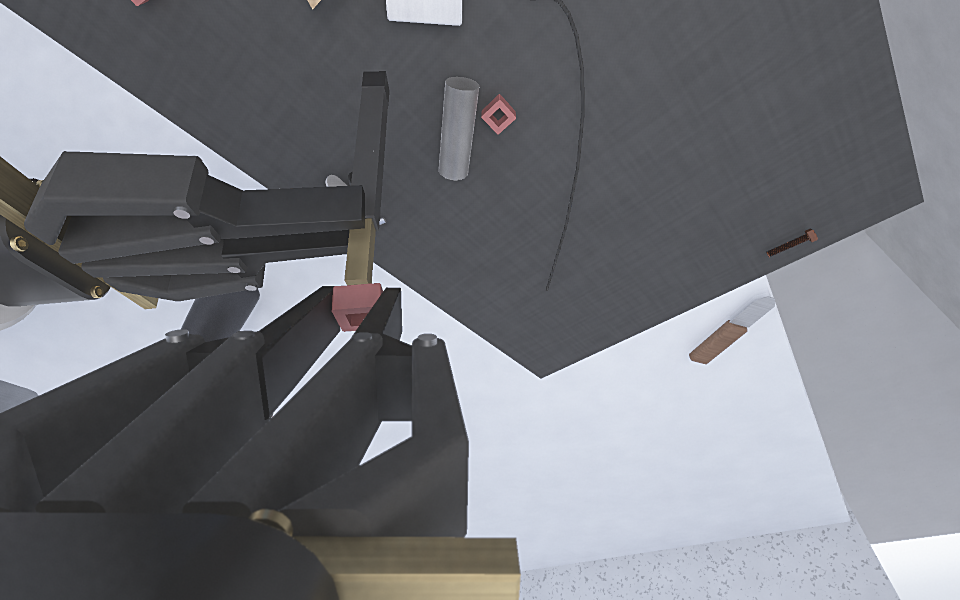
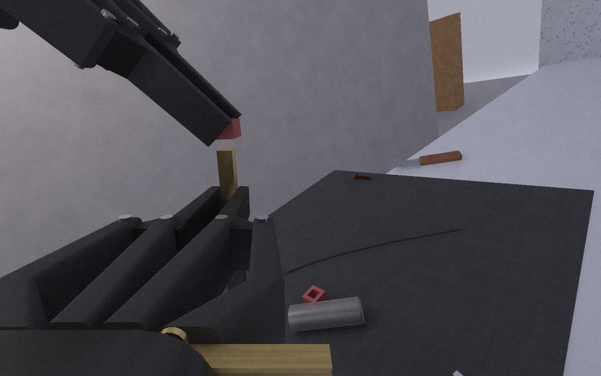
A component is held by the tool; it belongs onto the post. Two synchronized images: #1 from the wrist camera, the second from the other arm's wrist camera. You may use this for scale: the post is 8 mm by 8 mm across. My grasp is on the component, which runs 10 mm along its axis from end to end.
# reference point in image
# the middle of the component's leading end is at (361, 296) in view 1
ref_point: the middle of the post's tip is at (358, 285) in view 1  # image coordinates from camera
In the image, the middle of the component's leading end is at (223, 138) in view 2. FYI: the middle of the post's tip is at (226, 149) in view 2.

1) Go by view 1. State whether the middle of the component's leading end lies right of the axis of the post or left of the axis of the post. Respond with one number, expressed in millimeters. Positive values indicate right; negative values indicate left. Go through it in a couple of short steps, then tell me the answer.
Leading end at (361, 296), post at (358, 285)
Gap along the axis ≈ 5.5 mm
Pushed straight on, it lands at (362, 283)
Its miss has a component of 4.6 px right
Scale that way ≈ 2.83 px/mm
Offset = 4.6 / 2.83 = 1.6 mm
=> 1.6
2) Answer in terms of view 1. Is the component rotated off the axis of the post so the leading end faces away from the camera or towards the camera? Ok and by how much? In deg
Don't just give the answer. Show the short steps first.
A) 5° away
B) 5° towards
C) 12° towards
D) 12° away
Leading end at (361, 296)
10 mm back along its center line: (360, 320)
If it were straight, that would be at (359, 321)
The difference has a component of 0.9 px towards the camera
At about 1.18 px/mm, that's 0.9 / 1.18 = 0.8 mm
Its tail end leans asin(0.8 / 10) = 5° that way, so its leading end points away from the camera
=> A
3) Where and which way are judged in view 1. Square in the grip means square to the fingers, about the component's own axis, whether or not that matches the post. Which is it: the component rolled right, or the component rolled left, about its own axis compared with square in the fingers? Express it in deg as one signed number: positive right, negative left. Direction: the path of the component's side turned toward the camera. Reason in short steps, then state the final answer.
Across its leading end, its midline runs from (338, 298) to (384, 294)
Square in the fingers, that would run from (338, 298) to (384, 294)
So it's rolled about 0°
=> 0
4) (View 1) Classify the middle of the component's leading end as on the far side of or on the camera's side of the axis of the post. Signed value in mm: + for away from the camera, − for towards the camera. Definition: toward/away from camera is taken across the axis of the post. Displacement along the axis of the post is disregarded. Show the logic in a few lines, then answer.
View 1: leading end at (361, 296), post at (358, 285)
View 2: leading end at (223, 138), post at (226, 149)
Let g be the gap along the axis, d the offset away from view 1's camera, and s the offset to the right in view 1
s ≈ 1.6 mm
In view 1 it looks 3.8 mm out along the axis: 0.88 g + 0.48 d = 3.8
In view 2 it looks -0.9 mm across the axis (right is positive): 0.87 d + 0.5 s = -0.9
Solving: g = 5.4 mm, d = -2.0 mm
=> -2.0
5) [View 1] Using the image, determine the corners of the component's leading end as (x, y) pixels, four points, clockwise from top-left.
(332, 285), (380, 282), (387, 305), (344, 309)
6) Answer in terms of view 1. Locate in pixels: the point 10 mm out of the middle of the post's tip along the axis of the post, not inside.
(355, 309)
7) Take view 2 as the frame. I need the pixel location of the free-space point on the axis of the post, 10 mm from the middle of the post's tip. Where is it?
(224, 129)
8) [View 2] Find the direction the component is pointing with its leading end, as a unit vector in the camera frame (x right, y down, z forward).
[0.05, 0.96, 0.28]
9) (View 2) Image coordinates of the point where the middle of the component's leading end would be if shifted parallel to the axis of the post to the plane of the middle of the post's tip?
(224, 148)
